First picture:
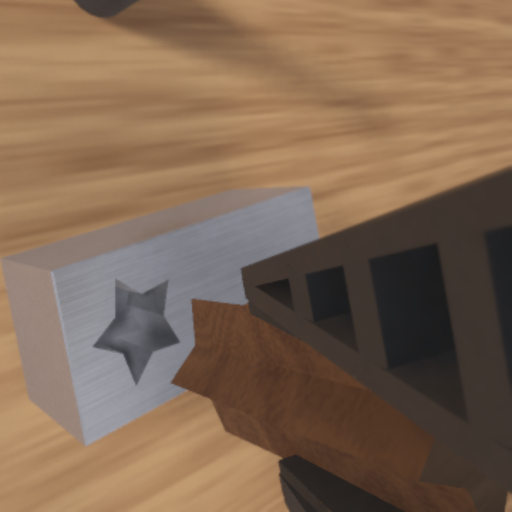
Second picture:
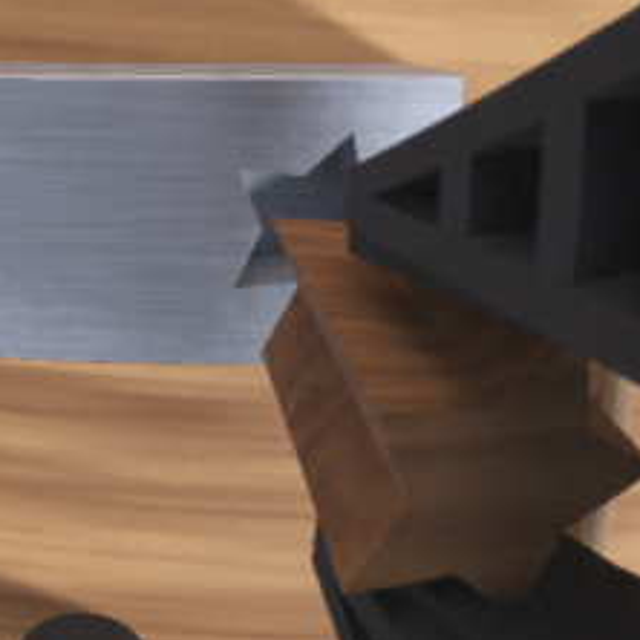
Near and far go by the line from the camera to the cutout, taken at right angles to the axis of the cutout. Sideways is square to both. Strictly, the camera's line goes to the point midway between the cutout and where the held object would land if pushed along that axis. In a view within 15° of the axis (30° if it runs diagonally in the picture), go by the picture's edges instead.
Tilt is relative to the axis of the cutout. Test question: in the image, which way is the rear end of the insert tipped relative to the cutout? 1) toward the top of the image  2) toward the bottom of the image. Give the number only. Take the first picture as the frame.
1
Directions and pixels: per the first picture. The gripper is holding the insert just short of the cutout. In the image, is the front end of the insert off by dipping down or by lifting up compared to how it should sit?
down
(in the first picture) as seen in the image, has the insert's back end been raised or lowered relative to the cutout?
it's been raised.
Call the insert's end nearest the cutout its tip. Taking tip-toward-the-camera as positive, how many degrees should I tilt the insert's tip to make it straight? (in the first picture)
6 degrees
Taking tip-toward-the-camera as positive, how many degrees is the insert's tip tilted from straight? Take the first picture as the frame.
-6 degrees
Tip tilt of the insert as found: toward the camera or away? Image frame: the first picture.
As found, the tip is tilted 6° away from the camera.
